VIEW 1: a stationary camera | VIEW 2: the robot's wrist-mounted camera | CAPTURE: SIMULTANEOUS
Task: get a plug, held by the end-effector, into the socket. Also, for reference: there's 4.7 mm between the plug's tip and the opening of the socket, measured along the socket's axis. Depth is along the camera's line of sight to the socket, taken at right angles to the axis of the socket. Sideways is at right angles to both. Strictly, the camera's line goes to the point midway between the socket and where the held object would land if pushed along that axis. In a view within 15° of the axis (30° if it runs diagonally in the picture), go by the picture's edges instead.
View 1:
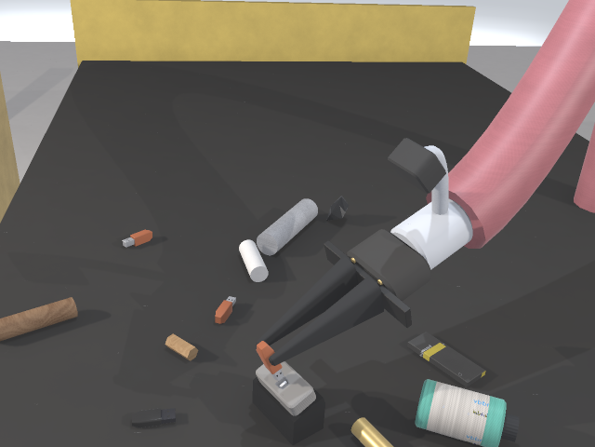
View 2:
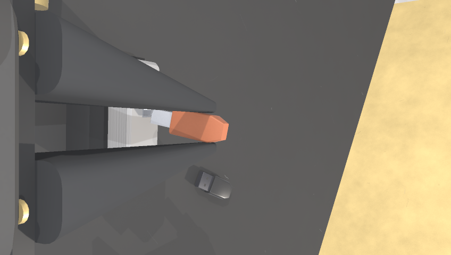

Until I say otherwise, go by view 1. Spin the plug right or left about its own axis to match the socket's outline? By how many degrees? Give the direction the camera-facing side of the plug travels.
right, 3°
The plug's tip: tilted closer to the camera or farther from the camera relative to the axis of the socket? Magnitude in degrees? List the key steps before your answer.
If it were straight, the plug would be seen about 38° from end-on
It's seen about 45° from end-on
Its back end leans 45 - 38 = 7° farther from the camera, so its tip points closer to the camera
Final answer: closer, 7°
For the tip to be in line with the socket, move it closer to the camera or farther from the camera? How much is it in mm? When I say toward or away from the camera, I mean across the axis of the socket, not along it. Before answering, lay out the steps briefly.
View 1: tip at (279, 376), socket at (282, 383)
View 2: tip at (155, 116), socket at (148, 107)
Let g be the gap along the axis, d the offset away from view 1's camera, and s the offset to the right in view 1
s ≈ -0.7 mm
In view 1 it looks 6.0 mm out along the axis: 0.61 g + 0.79 d = 6.0
In view 2 it looks 3.6 mm out along the axis: 0.81 g - 0.15 d - 0.56 s = 3.6
Solving: g = 4.7 mm, d = 4.0 mm
Final answer: closer, 4.0 mm
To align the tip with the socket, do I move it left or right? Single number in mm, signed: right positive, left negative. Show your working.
Tip at (279, 376), socket at (282, 383)
Gap along the axis ≈ 4.7 mm
Pushed straight in, it lands at (280, 380)
Its miss has a component of 0.8 px left
Scale that way ≈ 1.23 px/mm
Offset = 0.8 / 1.23 = 0.7 mm
Final answer: +0.7
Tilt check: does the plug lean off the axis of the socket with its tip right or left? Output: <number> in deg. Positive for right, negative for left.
+3
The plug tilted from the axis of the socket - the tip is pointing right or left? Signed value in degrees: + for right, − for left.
+3
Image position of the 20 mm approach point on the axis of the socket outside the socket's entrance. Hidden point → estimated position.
(276, 368)
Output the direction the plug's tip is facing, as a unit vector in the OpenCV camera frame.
[0.33, 0.77, 0.55]
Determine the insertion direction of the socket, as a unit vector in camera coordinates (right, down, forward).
[0.24, 0.73, 0.64]
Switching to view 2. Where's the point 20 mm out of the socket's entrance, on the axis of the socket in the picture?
(182, 109)
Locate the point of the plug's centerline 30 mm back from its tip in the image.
(207, 128)
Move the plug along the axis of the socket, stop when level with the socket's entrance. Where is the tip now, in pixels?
(147, 115)
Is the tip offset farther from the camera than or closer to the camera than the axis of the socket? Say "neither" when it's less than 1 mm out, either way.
neither
